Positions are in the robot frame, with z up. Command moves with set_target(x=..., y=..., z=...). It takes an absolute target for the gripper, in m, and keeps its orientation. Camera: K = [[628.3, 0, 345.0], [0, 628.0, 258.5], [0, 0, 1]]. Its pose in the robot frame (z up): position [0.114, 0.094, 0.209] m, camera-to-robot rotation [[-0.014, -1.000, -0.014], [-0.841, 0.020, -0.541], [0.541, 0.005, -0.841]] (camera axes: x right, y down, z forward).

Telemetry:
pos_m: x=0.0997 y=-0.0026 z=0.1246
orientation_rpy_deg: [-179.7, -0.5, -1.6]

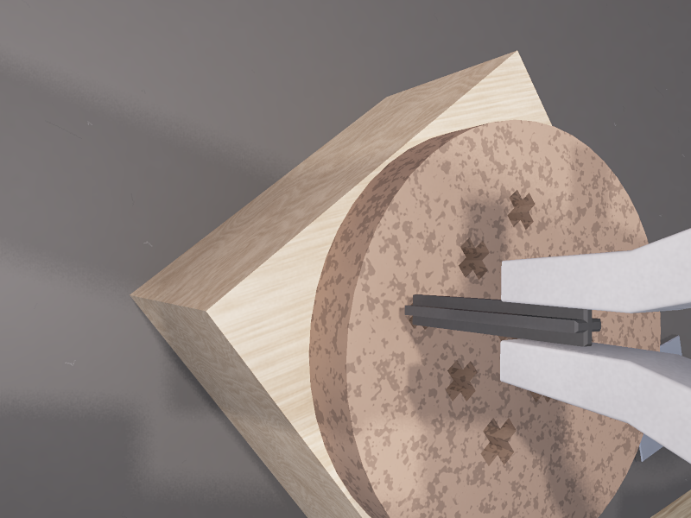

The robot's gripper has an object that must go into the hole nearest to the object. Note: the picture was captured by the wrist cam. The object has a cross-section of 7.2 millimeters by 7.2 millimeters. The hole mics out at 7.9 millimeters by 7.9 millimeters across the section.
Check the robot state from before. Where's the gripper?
x=0.0997 y=-0.0026 z=0.1246
